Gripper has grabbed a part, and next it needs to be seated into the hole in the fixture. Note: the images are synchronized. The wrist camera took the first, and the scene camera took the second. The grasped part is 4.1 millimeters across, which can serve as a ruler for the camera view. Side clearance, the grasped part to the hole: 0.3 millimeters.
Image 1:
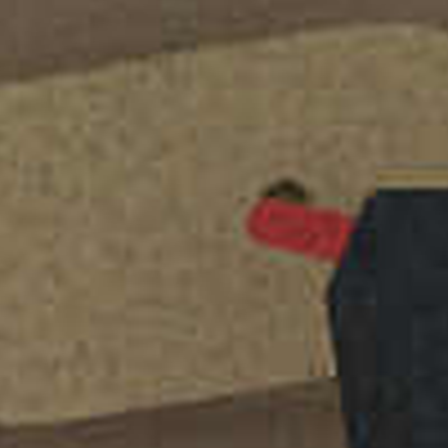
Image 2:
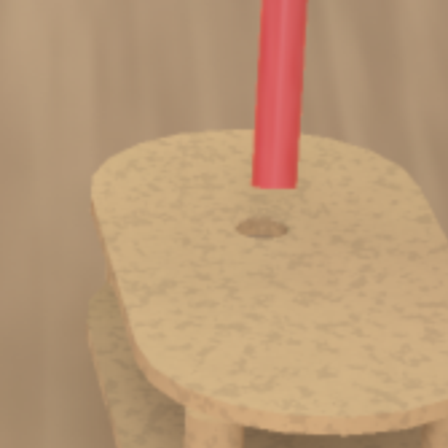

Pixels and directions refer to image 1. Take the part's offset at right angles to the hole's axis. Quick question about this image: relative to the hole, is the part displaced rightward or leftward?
It's displaced leftward.

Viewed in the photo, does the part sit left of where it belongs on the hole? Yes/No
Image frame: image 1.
Yes

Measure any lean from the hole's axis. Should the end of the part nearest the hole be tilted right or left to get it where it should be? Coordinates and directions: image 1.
right

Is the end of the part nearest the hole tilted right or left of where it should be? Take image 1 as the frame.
left

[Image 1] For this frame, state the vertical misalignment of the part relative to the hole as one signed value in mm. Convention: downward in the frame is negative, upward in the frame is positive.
-0.9 mm
